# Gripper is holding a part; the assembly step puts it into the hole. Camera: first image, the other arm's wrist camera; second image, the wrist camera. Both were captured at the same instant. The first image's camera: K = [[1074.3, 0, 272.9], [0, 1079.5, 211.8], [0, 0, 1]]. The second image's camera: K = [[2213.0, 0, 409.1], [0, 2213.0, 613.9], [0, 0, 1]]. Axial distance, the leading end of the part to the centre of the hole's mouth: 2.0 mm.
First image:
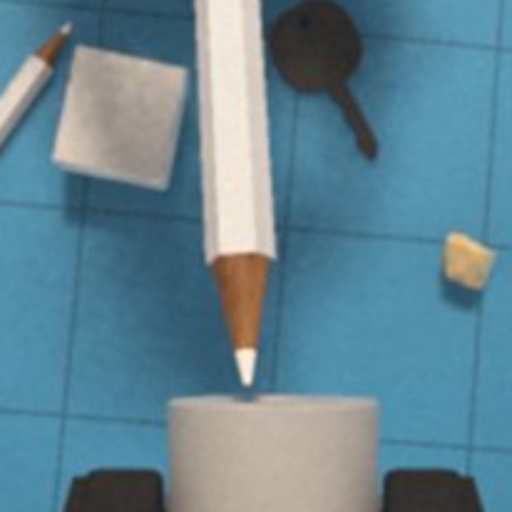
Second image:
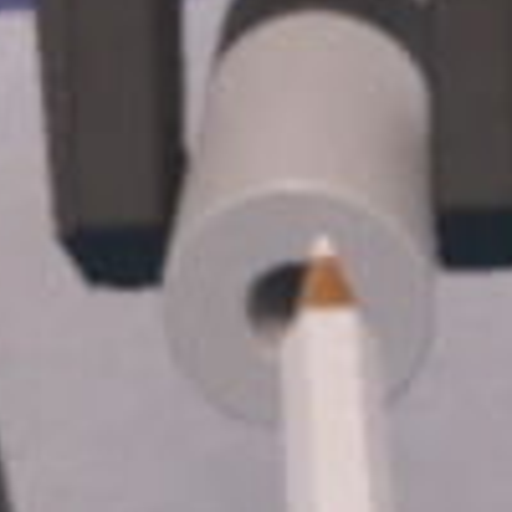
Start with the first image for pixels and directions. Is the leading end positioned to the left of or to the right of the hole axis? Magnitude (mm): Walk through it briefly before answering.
Leading end at (247,383), hole at (273,399)
Gap along the axis ≈ 2.0 mm
Pushed straight in, it lands at (247,403)
Its miss has a component of 26.2 px left
Scale that way ≈ 9.17 px/mm
Offset = 26.2 / 9.17 = 2.9 mm
Answer: Left, 2.9 mm
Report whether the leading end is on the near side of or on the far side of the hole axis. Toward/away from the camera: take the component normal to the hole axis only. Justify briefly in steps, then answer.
The first image: leading end at (247,383), hole at (273,399)
The second image: leading end at (322,240), hole at (298,313)
Let g be the gap along the axis, d the offset away from the first image's camera, and s the offset to the right in the first image
s ≈ -2.9 mm
In the first image it looks 1.7 mm out along the axis: 1.0 g + 0.05 d = 1.7
In the second image it looks -6.2 mm out along the axis: 0.44 g + 0.88 d + 0.17 s = -6.2
Solving: g = 2.1 mm, d = -7.5 mm
Answer: Near side
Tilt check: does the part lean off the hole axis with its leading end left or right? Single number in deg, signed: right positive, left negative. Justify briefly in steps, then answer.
Leading end at (247,383)
30 mm back along its center line: (233,123)
If it were straight, that would be at (248,104)
The difference has a component of 15.5 px left
At about 8.92 px/mm, that's 15.5 / 8.92 = 1.7 mm
Its back end leans asin(1.7 / 30) = 3° that way, so its leading end points right
Answer: 3
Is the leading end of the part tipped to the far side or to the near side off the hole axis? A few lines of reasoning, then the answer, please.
If it were straight, the part would be seen about 88° from end-on
It's seen about 100° from end-on
Its back end leans 100 - 88 = 12° to the far side, so its leading end points to the near side
Answer: Near side
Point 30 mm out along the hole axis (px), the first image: (273,136)
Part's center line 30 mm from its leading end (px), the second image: (339,483)
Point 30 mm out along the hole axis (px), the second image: (279,491)
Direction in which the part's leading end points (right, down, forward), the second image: [-0.07, -0.72, 0.70]
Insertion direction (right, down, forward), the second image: [0.00, -0.56, 0.83]
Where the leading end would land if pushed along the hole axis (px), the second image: (323,230)
